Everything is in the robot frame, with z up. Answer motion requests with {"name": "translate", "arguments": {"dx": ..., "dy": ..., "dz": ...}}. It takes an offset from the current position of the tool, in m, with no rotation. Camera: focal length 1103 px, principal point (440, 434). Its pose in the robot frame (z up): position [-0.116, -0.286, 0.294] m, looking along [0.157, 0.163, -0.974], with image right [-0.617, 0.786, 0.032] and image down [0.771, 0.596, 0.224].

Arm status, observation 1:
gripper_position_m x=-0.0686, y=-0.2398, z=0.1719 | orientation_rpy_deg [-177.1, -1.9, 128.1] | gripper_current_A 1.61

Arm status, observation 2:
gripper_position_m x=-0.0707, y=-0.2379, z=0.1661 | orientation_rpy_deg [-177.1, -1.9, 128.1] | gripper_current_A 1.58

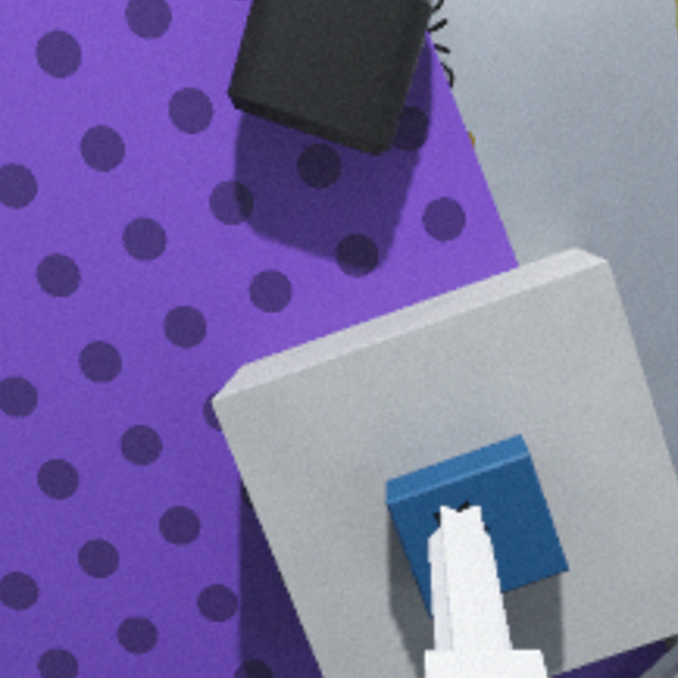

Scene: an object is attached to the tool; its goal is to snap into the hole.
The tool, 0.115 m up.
{"name": "translate", "arguments": {"dx": 0.0000, "dy": 0.0000, "dz": 0.1150}}
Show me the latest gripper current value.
1.58 A
